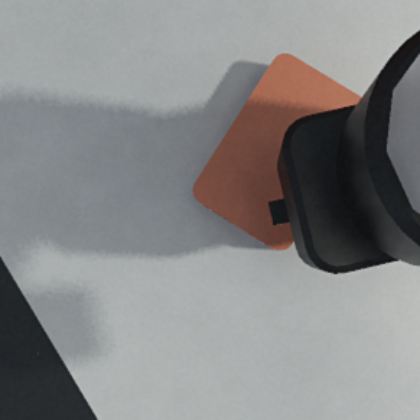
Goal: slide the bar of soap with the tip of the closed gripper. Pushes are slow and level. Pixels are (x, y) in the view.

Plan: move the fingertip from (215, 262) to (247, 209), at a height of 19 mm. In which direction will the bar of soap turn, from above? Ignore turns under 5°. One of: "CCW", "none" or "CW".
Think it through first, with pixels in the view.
In the view, it goes mostly up.
The center of mass is at (281, 153).
The push's line passes through the center of mass.
Pushing up, through the center of mass, slides it with almost no turn.
Answer: none
